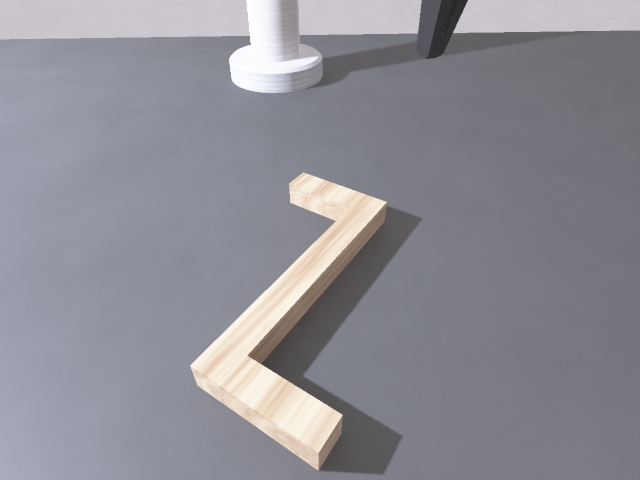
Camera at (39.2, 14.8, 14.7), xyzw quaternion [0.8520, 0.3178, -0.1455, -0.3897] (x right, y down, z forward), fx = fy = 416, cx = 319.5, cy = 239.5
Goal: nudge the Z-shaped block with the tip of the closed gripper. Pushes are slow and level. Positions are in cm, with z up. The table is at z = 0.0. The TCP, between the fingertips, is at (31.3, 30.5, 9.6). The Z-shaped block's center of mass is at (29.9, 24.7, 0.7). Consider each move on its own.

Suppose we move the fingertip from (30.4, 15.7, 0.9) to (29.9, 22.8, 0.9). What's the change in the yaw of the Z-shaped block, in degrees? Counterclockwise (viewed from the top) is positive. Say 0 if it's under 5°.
0

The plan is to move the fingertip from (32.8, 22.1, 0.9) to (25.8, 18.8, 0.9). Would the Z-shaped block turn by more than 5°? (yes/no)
yes

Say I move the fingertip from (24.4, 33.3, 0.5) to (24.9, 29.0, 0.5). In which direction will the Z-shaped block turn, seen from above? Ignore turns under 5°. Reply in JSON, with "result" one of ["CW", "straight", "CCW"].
{"result": "CCW"}

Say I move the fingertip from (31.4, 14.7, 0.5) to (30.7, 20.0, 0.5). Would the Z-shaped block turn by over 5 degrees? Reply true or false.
false

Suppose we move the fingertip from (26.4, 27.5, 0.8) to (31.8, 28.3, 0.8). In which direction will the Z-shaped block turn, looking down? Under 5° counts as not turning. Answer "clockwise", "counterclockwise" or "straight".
clockwise

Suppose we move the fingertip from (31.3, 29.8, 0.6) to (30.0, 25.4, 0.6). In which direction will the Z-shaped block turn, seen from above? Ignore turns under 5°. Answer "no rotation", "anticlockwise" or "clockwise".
anticlockwise

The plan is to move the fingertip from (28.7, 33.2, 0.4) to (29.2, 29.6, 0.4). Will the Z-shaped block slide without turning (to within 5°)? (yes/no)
yes

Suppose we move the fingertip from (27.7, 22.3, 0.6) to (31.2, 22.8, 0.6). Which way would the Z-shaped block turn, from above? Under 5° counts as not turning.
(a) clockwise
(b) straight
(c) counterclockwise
c
